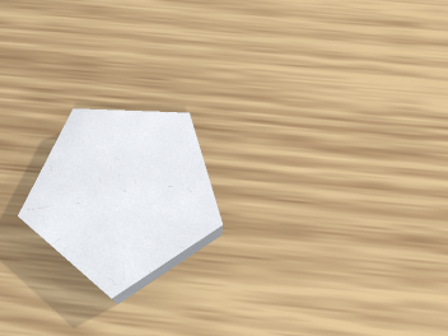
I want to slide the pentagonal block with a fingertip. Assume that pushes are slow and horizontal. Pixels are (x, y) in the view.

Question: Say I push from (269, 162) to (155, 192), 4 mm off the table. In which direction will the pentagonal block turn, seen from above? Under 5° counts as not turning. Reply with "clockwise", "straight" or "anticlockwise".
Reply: straight
